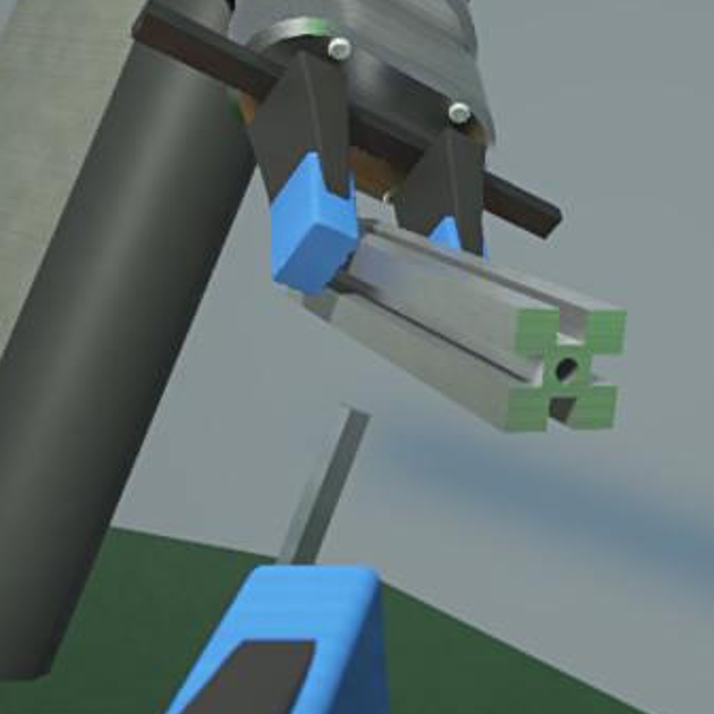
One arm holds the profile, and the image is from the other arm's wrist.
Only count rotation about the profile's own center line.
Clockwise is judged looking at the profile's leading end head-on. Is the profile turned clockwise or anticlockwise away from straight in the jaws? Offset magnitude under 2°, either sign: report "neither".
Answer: Anticlockwise
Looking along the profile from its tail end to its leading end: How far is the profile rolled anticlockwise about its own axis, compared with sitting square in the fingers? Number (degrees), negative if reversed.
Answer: -20
